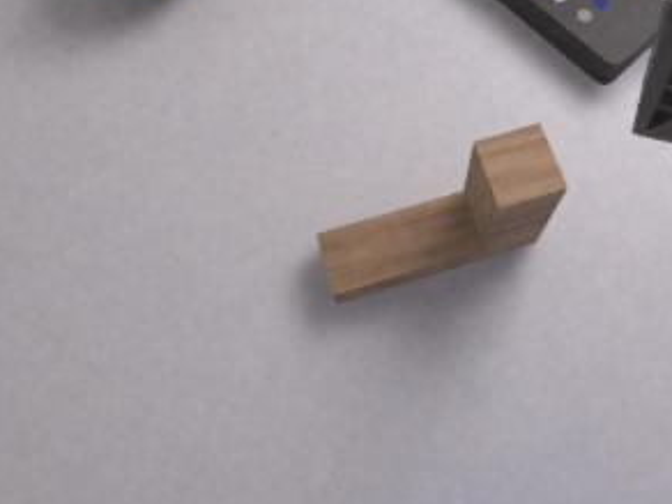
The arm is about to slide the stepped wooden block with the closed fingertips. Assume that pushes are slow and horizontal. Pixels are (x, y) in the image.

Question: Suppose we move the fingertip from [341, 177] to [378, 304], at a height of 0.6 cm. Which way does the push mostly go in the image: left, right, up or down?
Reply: down

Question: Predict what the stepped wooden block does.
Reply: It slides, and turns counterclockwise by about 40° (seen from above).
